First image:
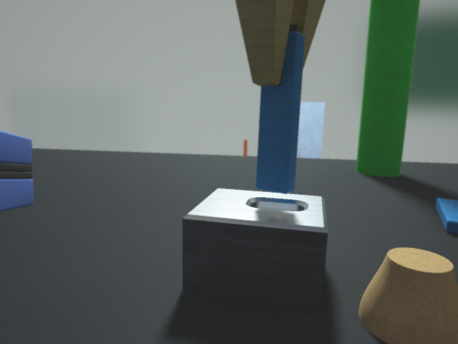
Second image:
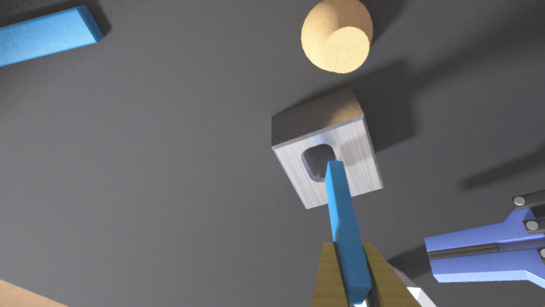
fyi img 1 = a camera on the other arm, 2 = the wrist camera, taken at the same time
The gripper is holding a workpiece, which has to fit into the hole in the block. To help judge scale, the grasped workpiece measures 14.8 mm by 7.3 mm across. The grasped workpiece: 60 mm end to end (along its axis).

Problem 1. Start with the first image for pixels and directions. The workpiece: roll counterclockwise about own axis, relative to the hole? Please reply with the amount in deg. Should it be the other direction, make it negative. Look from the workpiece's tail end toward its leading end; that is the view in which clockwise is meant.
-24
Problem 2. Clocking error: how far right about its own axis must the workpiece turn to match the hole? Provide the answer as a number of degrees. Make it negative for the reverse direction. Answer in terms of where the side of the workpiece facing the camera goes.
24
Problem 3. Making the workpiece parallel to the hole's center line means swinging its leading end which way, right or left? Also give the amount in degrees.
Right, 1°
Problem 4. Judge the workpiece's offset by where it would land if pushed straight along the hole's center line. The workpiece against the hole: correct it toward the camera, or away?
away
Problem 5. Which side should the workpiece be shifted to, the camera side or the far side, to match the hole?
The far side, 4.5 mm.
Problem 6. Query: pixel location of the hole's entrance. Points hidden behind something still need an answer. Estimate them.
[276, 203]
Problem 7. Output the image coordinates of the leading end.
[274, 190]
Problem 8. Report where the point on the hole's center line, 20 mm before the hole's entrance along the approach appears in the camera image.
[279, 156]
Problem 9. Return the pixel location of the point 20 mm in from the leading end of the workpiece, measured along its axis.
[277, 140]
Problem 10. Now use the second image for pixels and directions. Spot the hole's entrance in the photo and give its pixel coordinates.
[322, 163]
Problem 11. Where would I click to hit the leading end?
[333, 170]
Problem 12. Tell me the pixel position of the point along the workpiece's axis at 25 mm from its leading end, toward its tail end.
[341, 211]
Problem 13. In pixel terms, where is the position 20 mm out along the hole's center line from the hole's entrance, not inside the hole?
[328, 192]
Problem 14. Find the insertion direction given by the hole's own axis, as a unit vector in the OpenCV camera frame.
[0.00, -0.63, 0.78]
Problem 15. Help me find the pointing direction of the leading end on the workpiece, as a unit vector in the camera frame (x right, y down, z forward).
[0.04, -0.64, 0.77]
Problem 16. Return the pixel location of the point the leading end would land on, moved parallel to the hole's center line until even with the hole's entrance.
[331, 162]
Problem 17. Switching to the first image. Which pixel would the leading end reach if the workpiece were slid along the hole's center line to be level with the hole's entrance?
[273, 206]
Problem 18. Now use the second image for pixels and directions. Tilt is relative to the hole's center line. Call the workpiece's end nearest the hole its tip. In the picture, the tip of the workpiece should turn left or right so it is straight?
left
